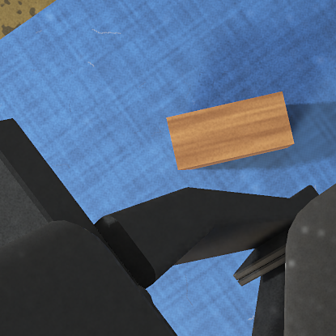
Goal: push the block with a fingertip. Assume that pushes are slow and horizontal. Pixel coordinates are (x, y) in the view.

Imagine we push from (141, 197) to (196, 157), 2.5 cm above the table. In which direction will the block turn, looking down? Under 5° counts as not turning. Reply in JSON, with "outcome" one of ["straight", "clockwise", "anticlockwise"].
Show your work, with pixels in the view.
In the view, it goes mostly right.
The center of mass is at (232, 134).
The push's line passes through the center of mass.
Pushing right, through the center of mass, slides it with almost no turn.
Answer: {"outcome": "straight"}
